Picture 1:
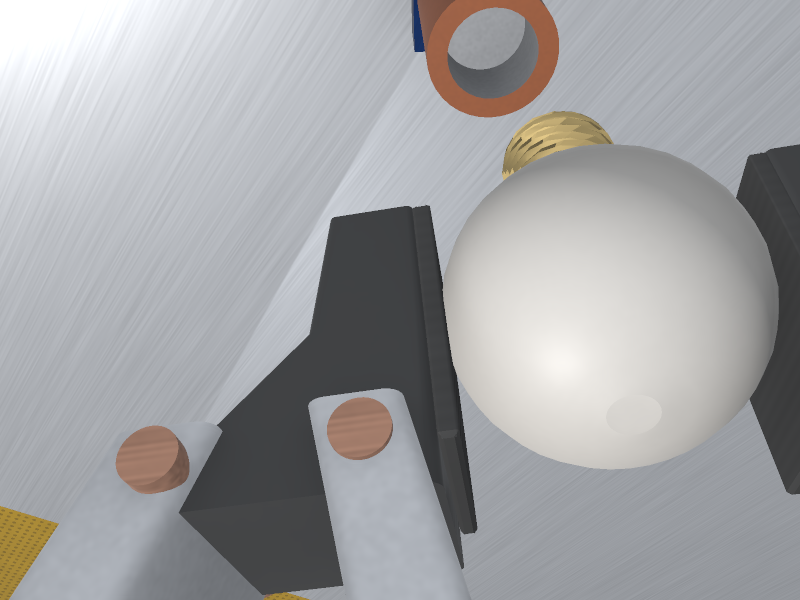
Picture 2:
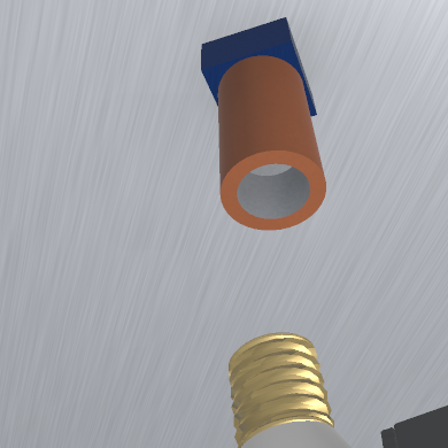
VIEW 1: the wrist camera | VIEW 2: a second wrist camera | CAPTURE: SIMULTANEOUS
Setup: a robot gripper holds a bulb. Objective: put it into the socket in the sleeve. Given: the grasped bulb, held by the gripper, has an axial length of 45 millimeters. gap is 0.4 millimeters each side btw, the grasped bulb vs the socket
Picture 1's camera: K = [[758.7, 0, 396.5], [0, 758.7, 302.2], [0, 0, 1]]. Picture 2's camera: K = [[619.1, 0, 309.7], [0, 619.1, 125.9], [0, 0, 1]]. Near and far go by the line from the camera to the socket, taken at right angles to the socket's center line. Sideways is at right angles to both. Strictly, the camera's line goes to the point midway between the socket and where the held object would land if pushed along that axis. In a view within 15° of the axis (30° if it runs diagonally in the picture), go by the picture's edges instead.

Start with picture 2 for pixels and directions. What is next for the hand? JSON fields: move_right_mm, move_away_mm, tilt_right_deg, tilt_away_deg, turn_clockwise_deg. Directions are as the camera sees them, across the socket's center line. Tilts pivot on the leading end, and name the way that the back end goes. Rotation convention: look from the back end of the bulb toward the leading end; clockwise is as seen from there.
{"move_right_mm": 3.5, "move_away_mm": 0.0, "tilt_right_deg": -4, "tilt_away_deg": -1, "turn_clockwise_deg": 0}
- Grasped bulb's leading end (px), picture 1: (557, 162)
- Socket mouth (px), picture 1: (492, 54)
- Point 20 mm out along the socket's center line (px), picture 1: (510, 102)
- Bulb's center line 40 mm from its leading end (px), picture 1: (619, 369)
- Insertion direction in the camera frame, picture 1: [-0.02, -0.60, 0.80]
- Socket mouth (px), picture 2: (273, 192)
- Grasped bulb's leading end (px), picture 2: (271, 358)
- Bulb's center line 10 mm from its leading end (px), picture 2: (283, 420)
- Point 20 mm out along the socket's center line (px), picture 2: (283, 267)
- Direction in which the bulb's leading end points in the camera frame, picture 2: [-0.21, -0.59, 0.78]
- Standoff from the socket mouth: 37.5 mm
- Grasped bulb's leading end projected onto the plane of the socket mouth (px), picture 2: (256, 194)
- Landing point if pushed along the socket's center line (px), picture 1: (513, 59)
